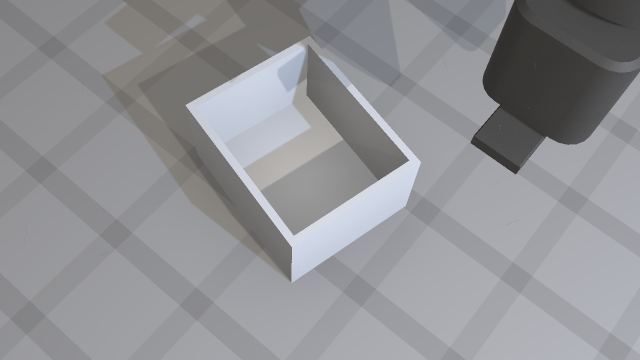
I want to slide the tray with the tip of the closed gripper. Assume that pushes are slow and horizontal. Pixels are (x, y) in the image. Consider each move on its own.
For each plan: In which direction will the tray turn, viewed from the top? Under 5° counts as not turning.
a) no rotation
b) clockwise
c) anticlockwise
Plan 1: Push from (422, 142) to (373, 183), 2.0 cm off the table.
b
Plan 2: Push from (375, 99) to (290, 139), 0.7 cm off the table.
c
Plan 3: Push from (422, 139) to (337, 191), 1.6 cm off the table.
b
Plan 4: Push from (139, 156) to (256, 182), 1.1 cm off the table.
a
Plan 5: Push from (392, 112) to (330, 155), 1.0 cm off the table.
a
